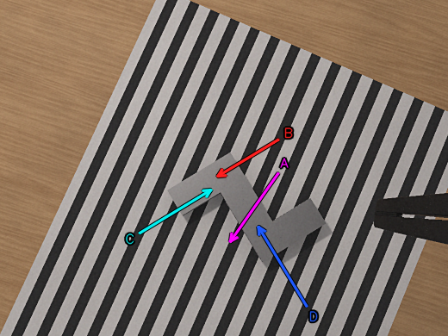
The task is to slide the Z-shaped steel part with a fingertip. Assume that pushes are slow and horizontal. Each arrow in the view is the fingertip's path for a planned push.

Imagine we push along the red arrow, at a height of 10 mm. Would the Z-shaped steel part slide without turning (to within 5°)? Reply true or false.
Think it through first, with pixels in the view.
The push goes from (278, 139) to (217, 176).
In the view, it goes mostly left.
The center of mass is at (246, 207).
The push's line passes above the center of mass.
Pushing left, above the center of mass, turns it counterclockwise.
Answer: false
